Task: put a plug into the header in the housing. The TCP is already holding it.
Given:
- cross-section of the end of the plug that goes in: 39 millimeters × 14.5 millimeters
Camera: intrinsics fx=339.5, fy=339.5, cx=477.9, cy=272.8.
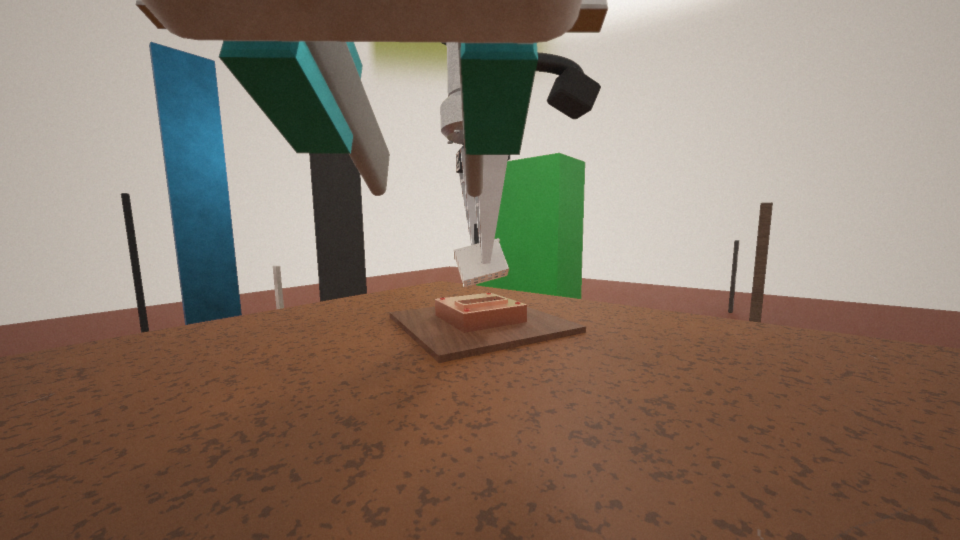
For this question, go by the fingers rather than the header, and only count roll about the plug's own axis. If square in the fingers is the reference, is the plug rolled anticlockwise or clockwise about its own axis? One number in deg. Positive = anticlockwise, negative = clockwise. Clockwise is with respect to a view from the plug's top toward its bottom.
-4
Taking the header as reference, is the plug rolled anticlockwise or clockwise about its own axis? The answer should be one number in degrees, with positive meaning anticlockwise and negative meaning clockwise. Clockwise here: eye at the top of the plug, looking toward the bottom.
-21
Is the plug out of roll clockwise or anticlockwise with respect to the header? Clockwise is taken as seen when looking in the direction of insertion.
clockwise
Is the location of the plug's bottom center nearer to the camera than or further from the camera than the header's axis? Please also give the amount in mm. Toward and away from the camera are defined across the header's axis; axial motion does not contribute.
Unclear from this view: probably between 14.0 mm nearer and 4.0 mm further. I'd look again from closer, or from another side.
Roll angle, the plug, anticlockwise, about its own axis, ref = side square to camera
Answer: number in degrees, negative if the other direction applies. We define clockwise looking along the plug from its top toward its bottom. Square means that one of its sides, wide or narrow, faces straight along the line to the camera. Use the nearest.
10
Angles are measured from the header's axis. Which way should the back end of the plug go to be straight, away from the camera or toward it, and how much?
Toward the camera, 31 degrees.
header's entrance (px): [481, 299]
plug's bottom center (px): [486, 278]
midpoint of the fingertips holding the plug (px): [481, 261]
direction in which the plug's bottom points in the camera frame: [0.29, 0.88, -0.38]
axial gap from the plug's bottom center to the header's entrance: 19.6 mm
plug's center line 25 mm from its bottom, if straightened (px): [486, 248]
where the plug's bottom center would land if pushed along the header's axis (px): [486, 301]
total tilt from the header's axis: 35 degrees
